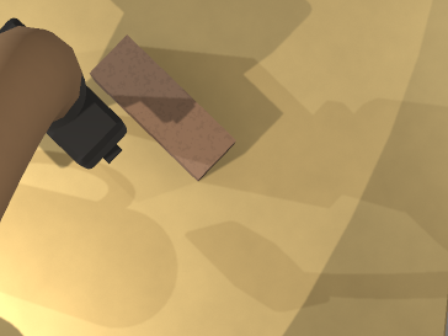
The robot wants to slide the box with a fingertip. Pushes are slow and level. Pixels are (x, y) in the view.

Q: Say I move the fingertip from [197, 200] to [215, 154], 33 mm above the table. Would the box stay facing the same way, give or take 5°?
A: No.

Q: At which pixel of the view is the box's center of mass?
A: [163, 110]

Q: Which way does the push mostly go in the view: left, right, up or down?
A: up
